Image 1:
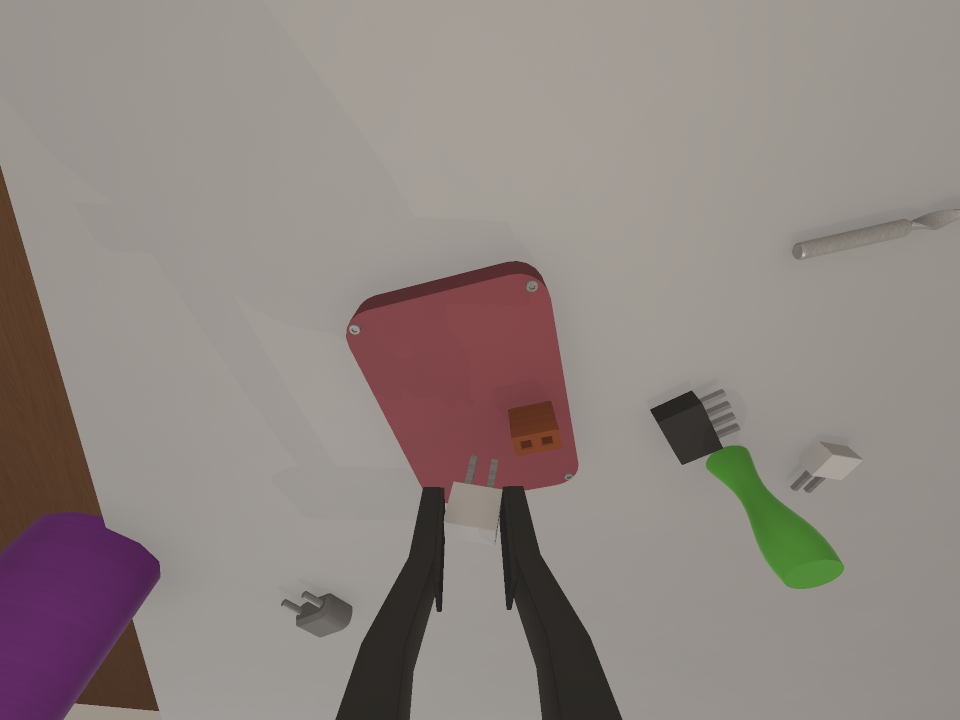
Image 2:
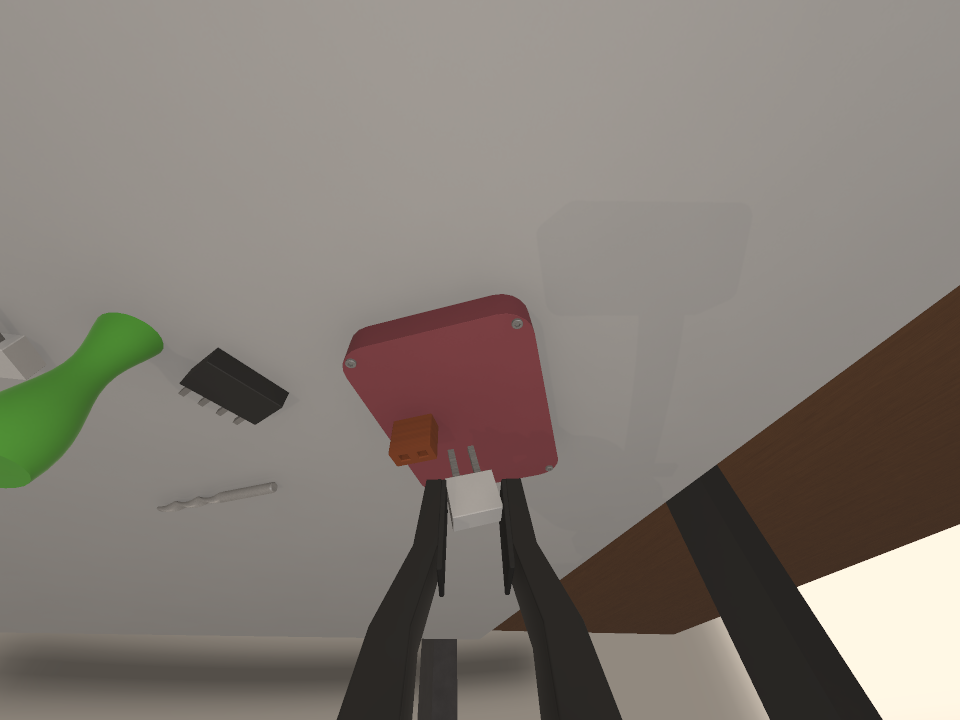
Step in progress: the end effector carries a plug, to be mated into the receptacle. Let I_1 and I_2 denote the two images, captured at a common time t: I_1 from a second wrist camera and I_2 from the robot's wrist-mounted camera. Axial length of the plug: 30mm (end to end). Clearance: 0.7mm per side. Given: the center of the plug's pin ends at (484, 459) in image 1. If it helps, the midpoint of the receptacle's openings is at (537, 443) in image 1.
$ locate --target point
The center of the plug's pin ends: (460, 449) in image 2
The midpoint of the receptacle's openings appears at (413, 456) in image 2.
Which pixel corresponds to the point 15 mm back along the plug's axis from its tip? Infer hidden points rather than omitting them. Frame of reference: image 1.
(477, 493)
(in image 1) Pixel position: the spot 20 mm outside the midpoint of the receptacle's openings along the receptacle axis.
(545, 486)
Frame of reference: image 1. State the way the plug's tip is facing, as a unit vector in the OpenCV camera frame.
[0.17, -0.58, 0.80]
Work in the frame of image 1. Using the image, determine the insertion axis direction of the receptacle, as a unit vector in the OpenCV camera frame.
[-0.01, -0.53, 0.84]
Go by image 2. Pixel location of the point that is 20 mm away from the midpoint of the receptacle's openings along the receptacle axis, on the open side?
(408, 502)
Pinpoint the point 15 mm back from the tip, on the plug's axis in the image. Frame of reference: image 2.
(468, 481)
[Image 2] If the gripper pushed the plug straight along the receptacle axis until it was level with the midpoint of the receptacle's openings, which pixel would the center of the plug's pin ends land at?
(460, 445)
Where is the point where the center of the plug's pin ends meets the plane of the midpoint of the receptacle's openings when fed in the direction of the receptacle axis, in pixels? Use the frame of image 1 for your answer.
(484, 455)
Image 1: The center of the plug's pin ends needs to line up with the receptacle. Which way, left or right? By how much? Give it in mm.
20 mm right
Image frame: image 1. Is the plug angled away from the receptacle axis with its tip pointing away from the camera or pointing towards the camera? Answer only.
towards
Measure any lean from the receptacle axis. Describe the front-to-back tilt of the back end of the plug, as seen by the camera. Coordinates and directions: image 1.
Leaning away from the camera
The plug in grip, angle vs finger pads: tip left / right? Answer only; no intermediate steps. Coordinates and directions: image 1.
right
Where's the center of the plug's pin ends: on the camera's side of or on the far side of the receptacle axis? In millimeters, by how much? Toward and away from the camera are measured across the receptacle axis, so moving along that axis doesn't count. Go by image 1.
4 mm to the far side
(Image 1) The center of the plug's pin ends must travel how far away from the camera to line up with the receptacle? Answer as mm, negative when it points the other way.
-4
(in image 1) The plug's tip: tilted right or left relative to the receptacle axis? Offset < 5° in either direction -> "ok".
right
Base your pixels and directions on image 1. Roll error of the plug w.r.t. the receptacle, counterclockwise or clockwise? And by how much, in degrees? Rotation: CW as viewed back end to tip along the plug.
16° clockwise
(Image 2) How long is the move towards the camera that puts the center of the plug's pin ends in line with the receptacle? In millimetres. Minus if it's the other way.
-8
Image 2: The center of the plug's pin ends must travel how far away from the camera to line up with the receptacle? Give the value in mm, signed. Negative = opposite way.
8
